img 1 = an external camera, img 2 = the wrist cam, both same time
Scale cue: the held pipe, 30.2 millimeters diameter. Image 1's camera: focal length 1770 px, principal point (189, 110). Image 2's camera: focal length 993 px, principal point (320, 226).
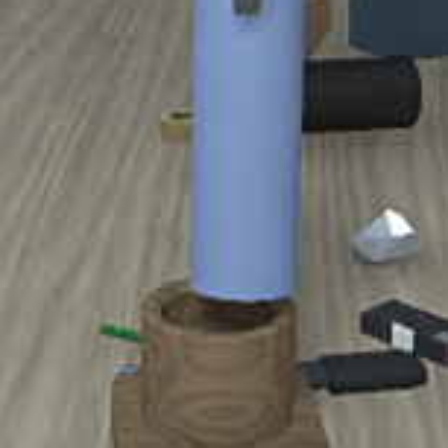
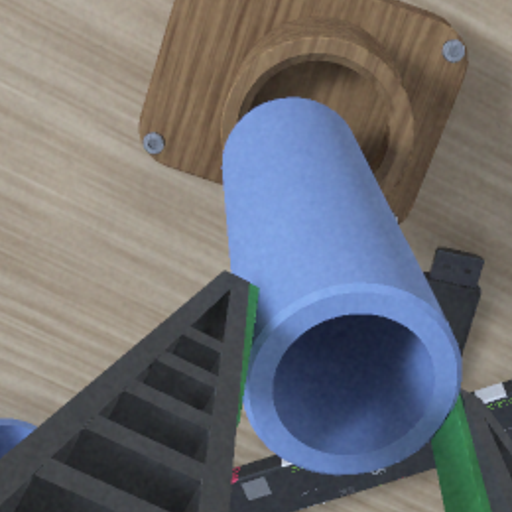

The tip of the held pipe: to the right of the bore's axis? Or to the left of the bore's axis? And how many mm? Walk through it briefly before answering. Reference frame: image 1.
Tip at (243, 285), bore at (218, 305)
Gap along the axis ≈ 7.8 mm
Pushed straight in, it lands at (242, 310)
Its miss has a component of 24.4 px to the right
Scale that way ≈ 3.58 px/mm
Offset = 24.4 / 3.58 = 6.8 mm
Answer: 6.8 mm right

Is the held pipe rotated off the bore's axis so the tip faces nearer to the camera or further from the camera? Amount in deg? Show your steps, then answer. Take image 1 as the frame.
If it were straight, the held pipe would be seen about 67° from end-on
It's seen about 74° from end-on
Its tail end leans 74 - 67 = 7° further from the camera, so its tip points nearer to the camera
Answer: 7 deg nearer

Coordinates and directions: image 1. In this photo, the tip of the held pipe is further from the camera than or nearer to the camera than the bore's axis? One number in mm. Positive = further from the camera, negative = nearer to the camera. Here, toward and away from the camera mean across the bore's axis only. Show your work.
Image 1: tip at (243, 285), bore at (218, 305)
Image 2: tip at (291, 164), bore at (317, 134)
Let g be the gap along the axis, d the offset away from image 1's camera, and s the offset to the right in image 1
s ≈ 6.8 mm
In image 1 it looks 5.8 mm out along the axis: 0.91 g + 0.41 d = 5.8
In image 2 it looks -5.7 mm across the axis (right is positive): 0.91 d - 0.42 s = -5.7
Solving: g = 7.8 mm, d = -3.1 mm
Answer: -3.1

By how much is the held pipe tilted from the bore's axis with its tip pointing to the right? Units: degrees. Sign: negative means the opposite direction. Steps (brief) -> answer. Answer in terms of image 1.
Tip at (243, 285)
50 mm back along its center line: (246, 108)
If it were straight, that would be at (246, 114)
The difference has a component of 0.3 px to the right
At about 3.7 px/mm, that's 0.3 / 3.7 = 0.1 mm
Its tail end leans asin(0.1 / 50) = 0° that way
Answer: 0

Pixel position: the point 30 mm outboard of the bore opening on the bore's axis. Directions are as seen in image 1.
(219, 206)

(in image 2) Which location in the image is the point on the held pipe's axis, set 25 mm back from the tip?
(303, 206)

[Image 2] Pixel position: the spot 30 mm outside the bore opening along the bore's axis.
(317, 172)

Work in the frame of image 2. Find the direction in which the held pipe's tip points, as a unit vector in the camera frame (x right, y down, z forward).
[-0.12, -0.39, 0.91]

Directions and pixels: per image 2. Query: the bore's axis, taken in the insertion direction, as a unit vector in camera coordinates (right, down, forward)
[0.00, -0.33, 0.94]

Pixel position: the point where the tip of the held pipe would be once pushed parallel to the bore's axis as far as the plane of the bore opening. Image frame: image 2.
(292, 155)
